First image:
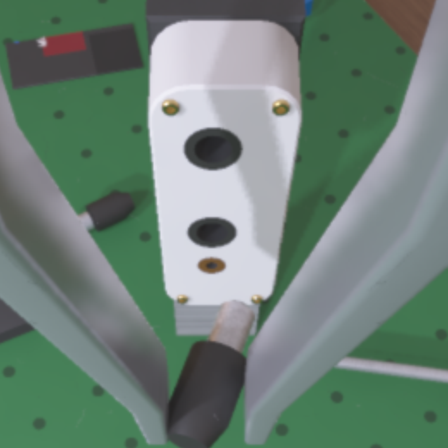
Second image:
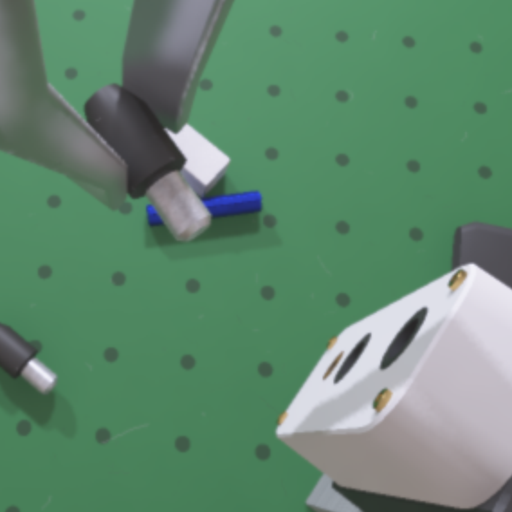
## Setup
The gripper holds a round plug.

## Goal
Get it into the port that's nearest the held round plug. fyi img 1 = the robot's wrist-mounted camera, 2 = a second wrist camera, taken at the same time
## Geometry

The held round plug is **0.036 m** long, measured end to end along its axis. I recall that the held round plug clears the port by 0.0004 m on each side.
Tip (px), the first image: (239, 308)
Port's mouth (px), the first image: (213, 149)
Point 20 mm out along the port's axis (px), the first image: (213, 215)
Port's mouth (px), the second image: (403, 338)
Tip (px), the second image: (197, 232)
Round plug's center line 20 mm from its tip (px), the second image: (143, 156)
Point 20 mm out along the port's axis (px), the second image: (314, 275)
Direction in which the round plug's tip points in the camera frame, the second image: [0.55, 0.79, -0.26]
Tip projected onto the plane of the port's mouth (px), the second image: (381, 366)
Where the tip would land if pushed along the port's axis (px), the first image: (237, 158)

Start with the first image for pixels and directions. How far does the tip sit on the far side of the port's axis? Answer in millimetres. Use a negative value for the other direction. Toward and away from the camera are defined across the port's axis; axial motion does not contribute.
+3

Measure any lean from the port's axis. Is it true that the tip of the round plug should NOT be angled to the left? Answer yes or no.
no

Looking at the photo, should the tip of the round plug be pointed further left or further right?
It should be pointed further left.

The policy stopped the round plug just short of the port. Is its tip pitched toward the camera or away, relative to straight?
Its tip is pitched away from the camera.

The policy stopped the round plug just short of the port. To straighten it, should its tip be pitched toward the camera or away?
Its tip should be pitched toward the camera.
